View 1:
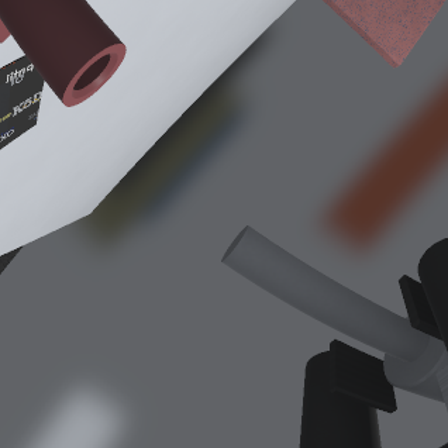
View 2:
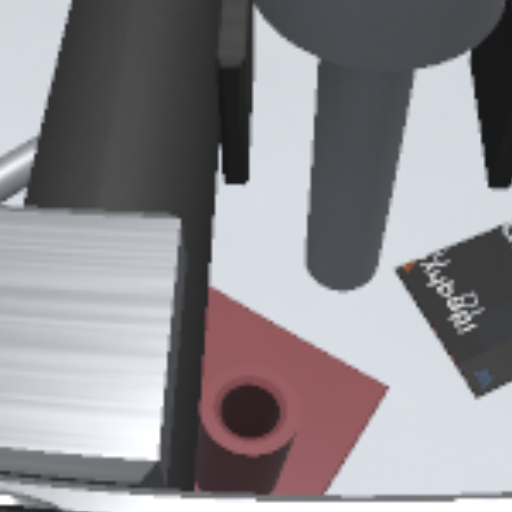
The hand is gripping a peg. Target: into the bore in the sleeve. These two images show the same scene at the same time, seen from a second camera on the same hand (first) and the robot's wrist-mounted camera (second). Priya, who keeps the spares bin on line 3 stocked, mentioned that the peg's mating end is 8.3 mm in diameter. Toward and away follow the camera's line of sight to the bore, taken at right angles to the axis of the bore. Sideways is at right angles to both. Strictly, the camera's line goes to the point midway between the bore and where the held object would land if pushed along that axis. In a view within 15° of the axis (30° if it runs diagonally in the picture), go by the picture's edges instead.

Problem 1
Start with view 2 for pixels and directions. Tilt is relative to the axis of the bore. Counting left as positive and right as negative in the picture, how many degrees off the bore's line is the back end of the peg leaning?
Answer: 5°

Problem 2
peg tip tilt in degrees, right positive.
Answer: 5

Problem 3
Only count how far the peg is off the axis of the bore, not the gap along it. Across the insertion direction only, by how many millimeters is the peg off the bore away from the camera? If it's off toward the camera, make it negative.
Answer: +4.4 mm

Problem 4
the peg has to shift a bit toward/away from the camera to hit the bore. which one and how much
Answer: toward, 4.4 mm

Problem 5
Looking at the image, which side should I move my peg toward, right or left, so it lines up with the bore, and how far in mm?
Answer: Left, 5.8 mm

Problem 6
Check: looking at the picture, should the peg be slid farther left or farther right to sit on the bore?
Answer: Farther left

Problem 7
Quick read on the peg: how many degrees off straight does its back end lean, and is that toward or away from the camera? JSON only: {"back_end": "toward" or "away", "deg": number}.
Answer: {"back_end": "toward", "deg": 4}

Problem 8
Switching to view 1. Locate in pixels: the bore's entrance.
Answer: (95, 75)

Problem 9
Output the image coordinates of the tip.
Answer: (234, 243)

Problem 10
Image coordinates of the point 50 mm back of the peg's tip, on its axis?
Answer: (440, 355)

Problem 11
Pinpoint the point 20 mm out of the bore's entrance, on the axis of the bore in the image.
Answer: (179, 163)

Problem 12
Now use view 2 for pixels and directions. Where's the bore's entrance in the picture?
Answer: (250, 408)

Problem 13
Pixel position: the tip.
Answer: (341, 258)

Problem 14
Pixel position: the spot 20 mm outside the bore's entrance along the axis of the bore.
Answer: (266, 344)

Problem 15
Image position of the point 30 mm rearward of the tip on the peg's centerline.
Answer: (364, 84)

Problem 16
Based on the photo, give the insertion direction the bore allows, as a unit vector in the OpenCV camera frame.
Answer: [-0.10, 0.71, 0.69]

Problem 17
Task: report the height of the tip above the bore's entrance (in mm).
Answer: 36.2 mm

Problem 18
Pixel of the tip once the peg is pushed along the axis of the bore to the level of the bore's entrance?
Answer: (297, 393)

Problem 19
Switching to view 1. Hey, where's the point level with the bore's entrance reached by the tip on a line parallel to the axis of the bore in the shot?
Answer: (84, 100)

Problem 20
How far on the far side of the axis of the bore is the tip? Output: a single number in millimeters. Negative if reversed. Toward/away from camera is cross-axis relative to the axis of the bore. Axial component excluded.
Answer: 5.9

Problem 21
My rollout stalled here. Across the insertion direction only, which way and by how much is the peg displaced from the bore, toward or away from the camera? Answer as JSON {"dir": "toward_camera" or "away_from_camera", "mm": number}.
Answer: {"dir": "away_from_camera", "mm": 5.9}

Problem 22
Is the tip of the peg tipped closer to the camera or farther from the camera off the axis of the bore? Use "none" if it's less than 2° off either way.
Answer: Farther

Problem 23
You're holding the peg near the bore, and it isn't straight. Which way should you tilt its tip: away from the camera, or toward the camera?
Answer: toward
